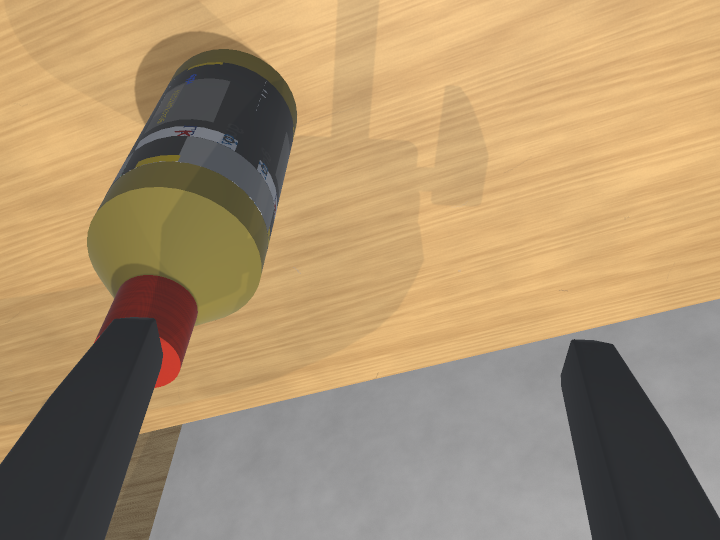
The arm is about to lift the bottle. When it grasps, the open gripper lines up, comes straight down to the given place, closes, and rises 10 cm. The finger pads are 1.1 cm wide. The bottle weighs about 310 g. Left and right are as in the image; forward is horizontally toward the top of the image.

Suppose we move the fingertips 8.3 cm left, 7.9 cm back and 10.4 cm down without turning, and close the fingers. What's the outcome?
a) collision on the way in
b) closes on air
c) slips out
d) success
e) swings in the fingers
d

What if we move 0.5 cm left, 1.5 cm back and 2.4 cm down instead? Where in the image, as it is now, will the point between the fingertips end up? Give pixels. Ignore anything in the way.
(342, 314)

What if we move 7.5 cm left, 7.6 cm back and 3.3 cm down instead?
(83, 451)

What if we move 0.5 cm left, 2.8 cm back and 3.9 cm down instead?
(347, 309)
